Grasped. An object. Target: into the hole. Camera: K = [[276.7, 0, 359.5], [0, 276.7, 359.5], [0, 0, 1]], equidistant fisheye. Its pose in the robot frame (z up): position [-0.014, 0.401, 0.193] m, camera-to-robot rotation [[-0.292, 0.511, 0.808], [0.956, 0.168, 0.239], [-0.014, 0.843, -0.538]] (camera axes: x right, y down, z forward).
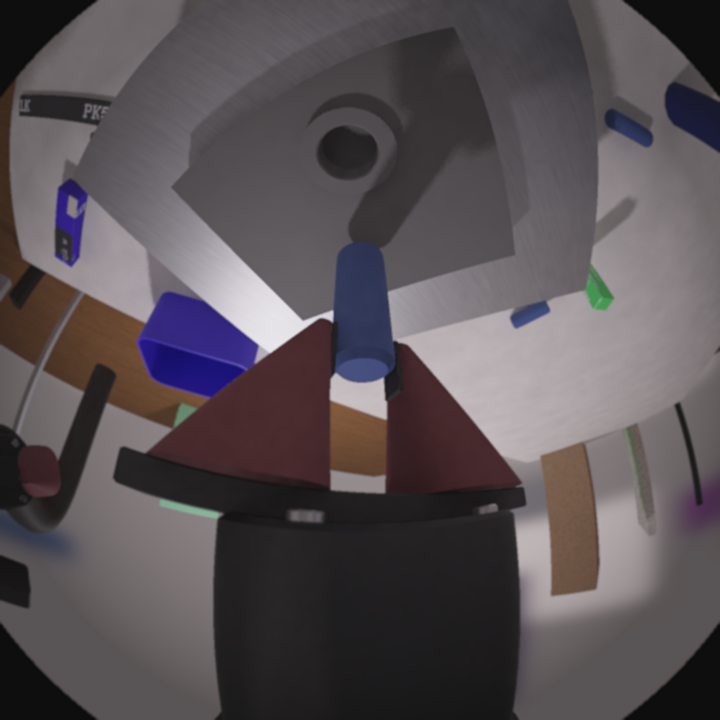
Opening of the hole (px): (347, 152)
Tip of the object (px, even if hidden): (360, 257)
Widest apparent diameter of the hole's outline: 61 px
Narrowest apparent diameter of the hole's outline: 53 px
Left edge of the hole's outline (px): (317, 152)
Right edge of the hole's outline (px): (378, 154)
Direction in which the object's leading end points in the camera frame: [-0.01, -0.85, 0.53]
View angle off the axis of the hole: 14.8°
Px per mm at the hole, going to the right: 3.5
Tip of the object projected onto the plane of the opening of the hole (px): (360, 255)
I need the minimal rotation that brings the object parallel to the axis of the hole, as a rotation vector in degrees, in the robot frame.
[2, 0, 0]
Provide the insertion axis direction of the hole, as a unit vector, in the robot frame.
[0.00, 0.00, -1.00]
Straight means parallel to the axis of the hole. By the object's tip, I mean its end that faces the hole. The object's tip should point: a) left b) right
b
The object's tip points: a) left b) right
a
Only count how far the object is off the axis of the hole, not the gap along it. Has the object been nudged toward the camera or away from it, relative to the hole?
Away from it
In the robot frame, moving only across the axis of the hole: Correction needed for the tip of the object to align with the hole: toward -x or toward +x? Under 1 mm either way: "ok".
-x
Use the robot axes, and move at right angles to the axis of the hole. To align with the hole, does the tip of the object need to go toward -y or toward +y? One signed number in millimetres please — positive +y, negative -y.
-14.7
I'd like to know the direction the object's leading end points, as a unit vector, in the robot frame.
[-0.01, -0.03, -1.00]
